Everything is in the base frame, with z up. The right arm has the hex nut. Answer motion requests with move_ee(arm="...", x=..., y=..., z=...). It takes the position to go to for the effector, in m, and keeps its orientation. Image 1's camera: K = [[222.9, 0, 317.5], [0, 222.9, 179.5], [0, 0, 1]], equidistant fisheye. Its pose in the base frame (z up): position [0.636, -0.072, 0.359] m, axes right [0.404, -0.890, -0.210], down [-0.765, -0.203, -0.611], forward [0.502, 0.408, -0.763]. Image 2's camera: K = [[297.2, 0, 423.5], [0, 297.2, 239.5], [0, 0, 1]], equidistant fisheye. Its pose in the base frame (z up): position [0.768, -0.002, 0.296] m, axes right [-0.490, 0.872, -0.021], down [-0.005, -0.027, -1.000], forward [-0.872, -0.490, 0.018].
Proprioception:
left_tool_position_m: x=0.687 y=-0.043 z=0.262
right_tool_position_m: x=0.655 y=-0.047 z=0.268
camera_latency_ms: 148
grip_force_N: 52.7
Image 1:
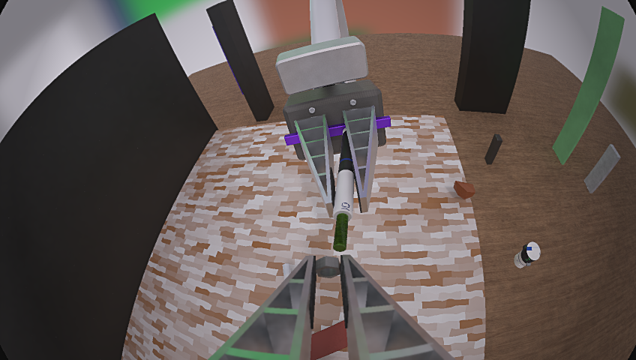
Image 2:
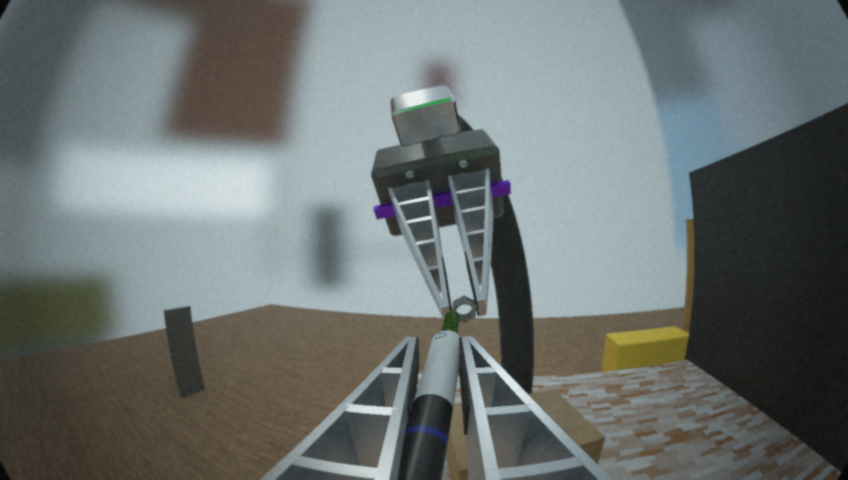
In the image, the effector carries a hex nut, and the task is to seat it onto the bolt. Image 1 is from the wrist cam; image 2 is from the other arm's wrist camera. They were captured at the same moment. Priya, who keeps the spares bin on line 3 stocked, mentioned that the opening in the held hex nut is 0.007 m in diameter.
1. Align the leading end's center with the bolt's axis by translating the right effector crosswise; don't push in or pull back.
move_ee(arm="right", x=0.657, y=-0.051, z=0.269)
